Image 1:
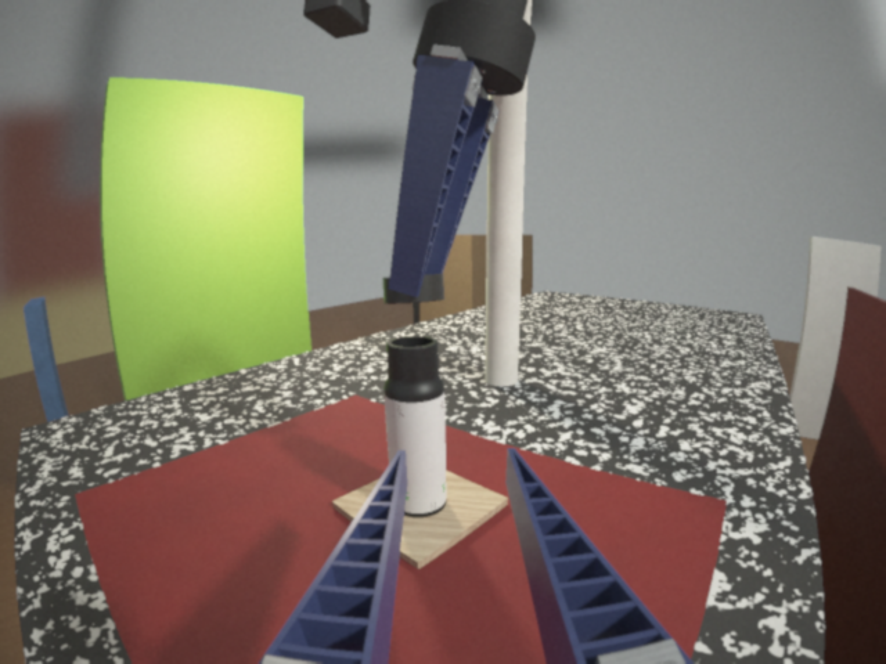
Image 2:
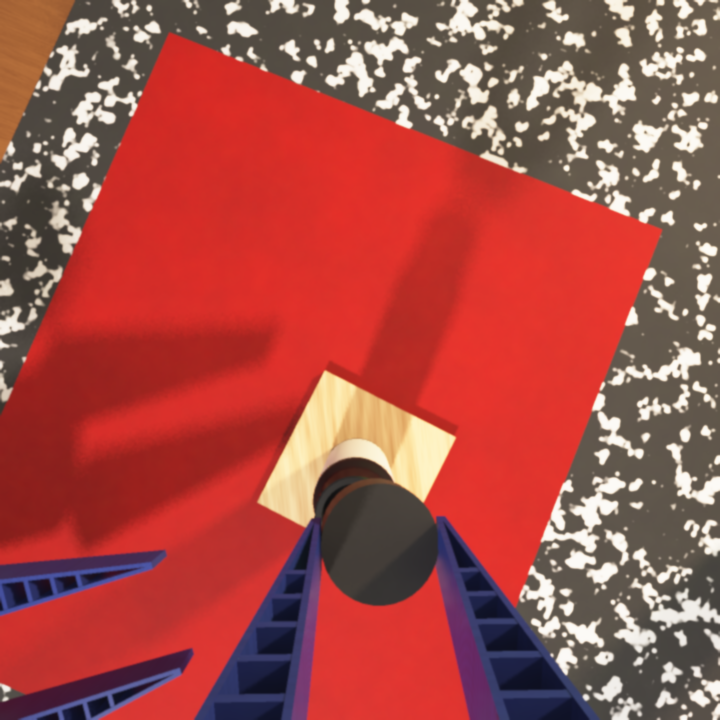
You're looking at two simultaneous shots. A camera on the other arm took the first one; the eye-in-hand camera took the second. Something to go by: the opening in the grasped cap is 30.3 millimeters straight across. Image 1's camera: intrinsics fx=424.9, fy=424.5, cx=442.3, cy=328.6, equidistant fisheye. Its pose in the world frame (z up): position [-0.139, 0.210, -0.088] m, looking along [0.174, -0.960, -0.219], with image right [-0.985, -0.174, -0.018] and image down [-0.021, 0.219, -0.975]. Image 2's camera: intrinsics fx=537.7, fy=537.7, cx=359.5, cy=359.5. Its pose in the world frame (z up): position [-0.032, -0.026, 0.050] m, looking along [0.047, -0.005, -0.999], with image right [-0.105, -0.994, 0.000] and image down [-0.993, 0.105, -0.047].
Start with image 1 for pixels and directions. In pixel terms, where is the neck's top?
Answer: [412, 341]
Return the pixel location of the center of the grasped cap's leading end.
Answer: [414, 301]
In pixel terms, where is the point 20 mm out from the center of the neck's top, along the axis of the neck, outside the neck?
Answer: [411, 307]
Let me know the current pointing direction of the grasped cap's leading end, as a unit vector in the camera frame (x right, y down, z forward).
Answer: [0.06, 0.99, 0.12]
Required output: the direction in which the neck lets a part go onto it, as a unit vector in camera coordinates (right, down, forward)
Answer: [0.02, 0.98, 0.22]
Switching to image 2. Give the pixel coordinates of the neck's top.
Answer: [355, 517]
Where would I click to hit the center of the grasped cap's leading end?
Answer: [375, 533]
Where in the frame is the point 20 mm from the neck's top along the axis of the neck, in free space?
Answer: [354, 532]
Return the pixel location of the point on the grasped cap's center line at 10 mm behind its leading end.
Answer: [378, 540]
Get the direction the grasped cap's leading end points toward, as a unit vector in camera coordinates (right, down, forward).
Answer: [-0.08, 0.11, 0.99]
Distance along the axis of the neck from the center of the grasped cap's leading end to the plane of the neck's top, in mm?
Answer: 22.2 mm
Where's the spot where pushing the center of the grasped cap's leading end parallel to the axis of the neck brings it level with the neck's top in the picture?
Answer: [373, 516]
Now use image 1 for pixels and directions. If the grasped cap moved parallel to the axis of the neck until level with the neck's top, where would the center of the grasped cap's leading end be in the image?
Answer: [415, 338]
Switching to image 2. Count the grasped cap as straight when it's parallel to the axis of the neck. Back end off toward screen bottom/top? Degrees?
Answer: Toward screen top, 4°
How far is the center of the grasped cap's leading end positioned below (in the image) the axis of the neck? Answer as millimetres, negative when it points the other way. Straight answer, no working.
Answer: -0.3
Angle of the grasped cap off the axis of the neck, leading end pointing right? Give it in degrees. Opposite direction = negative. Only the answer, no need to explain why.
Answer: -5
